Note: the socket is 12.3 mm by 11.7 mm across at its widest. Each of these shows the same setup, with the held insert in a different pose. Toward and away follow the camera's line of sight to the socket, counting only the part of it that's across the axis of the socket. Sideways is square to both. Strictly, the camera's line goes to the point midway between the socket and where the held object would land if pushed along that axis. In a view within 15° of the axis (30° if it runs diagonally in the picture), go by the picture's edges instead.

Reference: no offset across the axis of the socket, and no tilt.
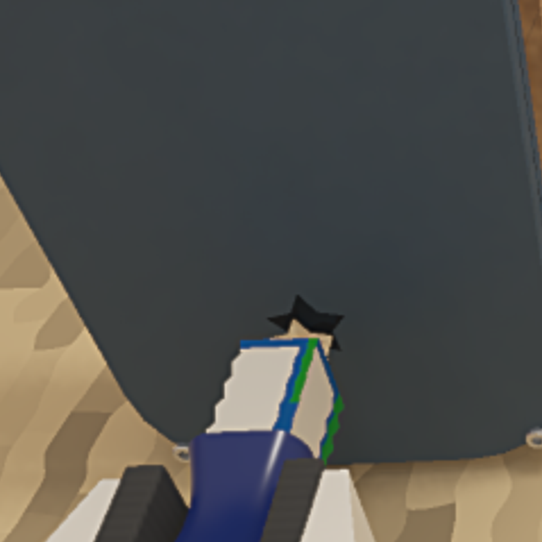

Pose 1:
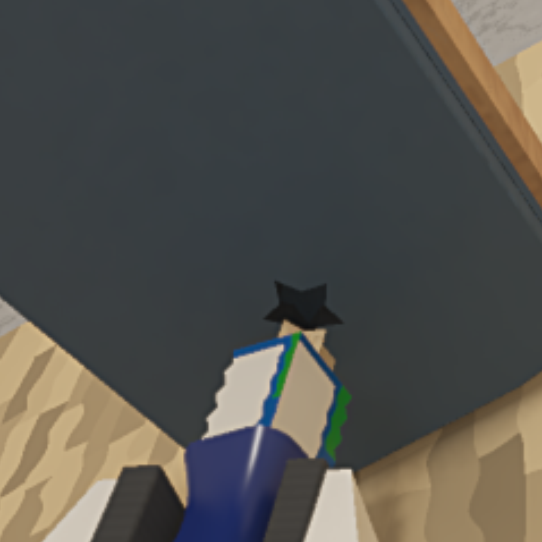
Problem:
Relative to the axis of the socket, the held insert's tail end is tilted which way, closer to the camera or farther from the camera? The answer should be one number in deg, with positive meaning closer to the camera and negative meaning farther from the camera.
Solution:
-6
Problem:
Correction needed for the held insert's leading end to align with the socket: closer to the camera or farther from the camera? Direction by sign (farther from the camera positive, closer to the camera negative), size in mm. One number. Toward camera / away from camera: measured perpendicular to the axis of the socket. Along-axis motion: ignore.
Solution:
-2.6
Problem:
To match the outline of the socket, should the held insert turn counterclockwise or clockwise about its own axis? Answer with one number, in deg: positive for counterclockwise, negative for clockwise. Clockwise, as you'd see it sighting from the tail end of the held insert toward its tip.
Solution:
8
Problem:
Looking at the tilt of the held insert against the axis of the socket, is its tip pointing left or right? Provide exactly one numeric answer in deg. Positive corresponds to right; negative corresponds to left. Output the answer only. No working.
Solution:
6
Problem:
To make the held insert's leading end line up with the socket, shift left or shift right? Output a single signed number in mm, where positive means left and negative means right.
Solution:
0.7
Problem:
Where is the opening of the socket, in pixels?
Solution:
(303,310)
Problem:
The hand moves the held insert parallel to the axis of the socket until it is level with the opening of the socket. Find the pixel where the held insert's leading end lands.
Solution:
(306,325)

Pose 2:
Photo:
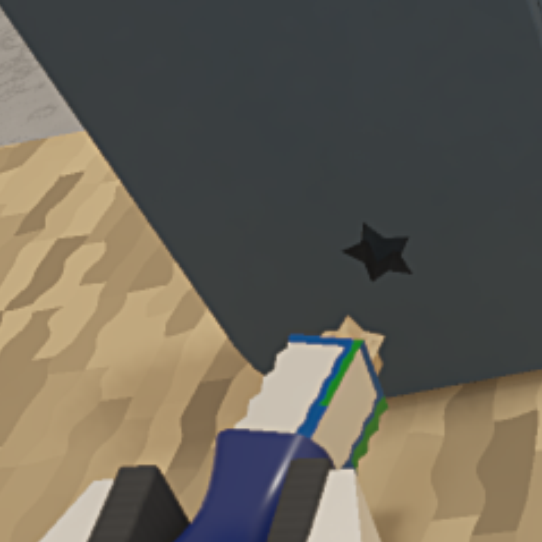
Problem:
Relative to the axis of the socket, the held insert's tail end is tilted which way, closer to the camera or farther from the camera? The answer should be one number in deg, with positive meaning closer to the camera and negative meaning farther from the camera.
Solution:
-6
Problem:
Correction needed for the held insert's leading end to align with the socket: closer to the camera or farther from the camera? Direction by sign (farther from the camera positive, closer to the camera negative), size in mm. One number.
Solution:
1.5
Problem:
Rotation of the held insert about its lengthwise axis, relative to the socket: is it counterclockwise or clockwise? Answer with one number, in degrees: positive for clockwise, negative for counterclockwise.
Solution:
10
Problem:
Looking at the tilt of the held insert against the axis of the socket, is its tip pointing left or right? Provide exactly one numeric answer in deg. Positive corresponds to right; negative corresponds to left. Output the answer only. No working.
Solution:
9
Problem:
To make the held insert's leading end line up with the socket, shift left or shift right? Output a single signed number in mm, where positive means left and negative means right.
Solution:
0.1
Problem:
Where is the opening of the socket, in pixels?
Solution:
(379,254)
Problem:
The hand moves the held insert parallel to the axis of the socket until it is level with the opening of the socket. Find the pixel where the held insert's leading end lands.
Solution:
(382,247)

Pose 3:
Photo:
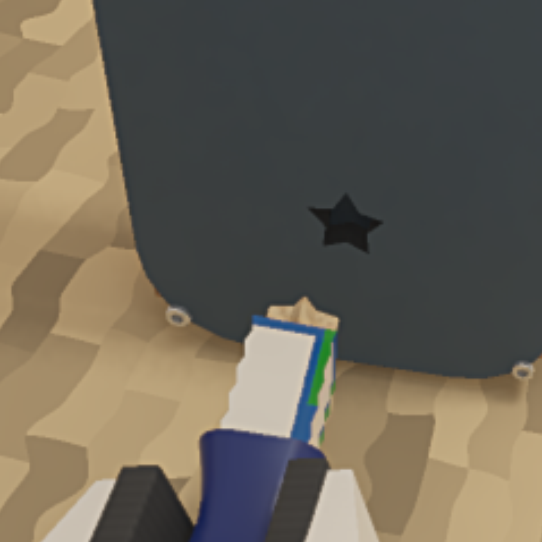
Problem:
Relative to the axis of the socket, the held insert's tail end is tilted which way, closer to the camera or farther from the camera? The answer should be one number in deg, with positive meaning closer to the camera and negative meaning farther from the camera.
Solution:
-7
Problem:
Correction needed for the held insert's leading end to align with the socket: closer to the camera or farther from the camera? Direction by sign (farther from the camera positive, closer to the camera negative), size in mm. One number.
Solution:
0.1
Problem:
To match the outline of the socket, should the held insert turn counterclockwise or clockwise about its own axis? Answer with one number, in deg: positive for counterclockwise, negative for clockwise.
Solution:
2
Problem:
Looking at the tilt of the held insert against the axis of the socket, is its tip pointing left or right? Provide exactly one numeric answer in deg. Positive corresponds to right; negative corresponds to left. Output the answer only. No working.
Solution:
-2
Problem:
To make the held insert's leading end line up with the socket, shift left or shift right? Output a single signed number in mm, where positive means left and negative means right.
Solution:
-1.8
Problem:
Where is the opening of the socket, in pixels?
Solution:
(346,225)
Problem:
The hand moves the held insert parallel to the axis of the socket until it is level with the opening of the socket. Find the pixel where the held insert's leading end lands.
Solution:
(335,220)

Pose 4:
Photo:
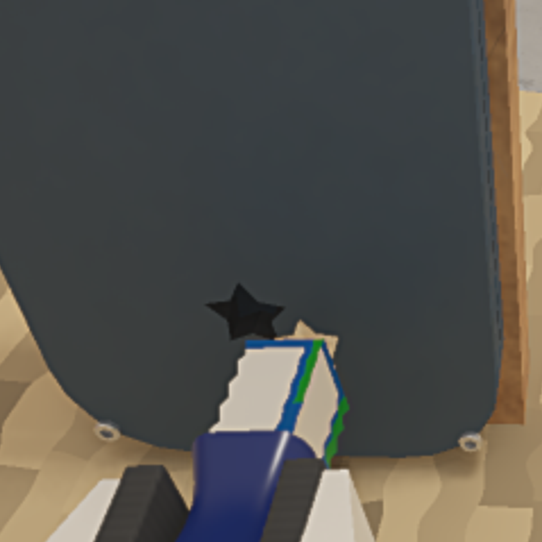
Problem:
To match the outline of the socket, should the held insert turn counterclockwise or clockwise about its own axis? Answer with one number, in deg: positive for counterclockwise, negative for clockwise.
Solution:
-6
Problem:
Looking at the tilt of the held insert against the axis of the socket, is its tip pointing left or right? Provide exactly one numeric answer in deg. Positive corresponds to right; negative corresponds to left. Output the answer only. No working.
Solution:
1
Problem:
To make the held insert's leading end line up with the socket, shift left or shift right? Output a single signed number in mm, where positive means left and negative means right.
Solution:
9.7
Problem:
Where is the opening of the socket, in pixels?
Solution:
(247,315)
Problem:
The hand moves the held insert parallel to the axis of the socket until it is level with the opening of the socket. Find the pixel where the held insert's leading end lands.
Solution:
(316,322)
